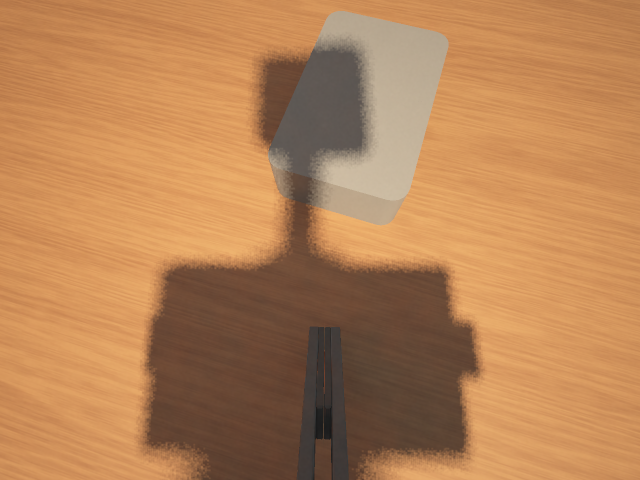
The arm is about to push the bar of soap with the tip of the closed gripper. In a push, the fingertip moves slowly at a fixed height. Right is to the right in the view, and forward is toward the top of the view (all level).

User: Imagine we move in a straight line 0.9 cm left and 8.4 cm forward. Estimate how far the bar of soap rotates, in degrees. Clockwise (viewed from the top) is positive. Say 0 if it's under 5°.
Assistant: 18
